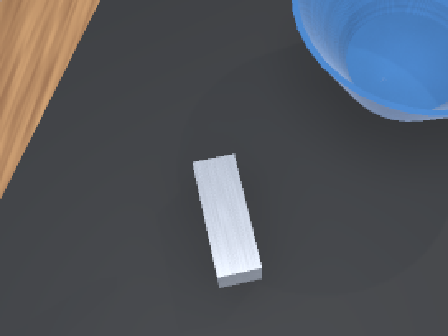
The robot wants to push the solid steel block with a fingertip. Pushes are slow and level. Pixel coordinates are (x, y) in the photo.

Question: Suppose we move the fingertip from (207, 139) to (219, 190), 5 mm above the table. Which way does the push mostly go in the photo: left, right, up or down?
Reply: down

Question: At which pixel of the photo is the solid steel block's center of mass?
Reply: (226, 220)

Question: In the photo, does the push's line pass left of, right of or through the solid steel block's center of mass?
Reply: Through it

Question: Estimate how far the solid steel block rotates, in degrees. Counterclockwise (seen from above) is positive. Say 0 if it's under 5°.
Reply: 0
